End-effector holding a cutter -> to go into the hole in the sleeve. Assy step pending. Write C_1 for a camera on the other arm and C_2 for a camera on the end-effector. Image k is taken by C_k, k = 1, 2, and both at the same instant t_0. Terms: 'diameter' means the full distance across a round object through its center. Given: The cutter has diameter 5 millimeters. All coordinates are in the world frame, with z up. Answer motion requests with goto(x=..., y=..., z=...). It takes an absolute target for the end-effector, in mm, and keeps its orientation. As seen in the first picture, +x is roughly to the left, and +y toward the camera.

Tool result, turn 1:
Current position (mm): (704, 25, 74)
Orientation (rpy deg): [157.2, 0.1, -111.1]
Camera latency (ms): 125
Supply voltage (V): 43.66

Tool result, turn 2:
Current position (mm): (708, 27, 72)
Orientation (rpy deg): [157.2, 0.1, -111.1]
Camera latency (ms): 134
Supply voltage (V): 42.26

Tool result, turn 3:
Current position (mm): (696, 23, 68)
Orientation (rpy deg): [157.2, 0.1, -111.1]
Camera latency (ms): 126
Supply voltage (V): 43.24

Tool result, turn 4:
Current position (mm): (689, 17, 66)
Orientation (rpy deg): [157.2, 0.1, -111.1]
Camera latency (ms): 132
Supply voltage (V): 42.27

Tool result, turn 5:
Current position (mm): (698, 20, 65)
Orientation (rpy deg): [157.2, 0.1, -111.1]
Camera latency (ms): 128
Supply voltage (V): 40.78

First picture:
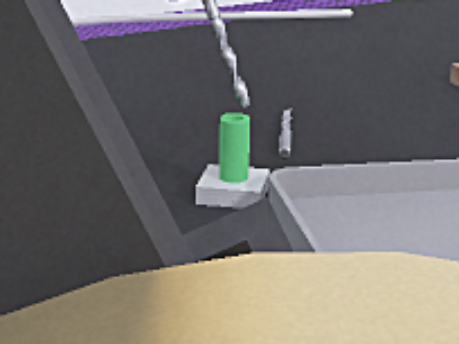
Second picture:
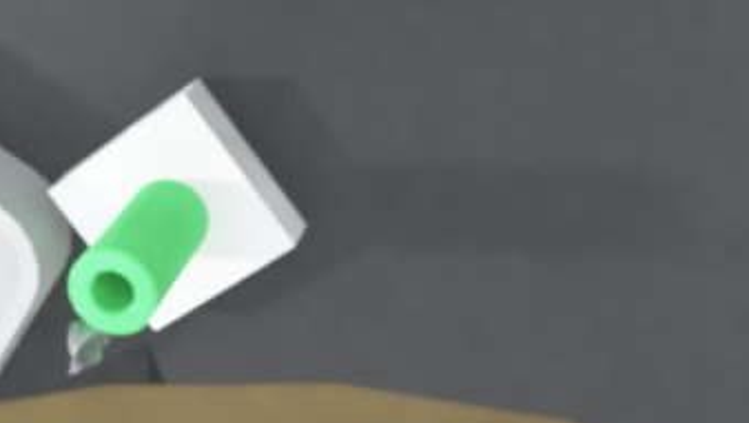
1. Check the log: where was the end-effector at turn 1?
(704, 25, 74)
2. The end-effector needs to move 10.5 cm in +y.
goto(x=698, y=125, z=65)
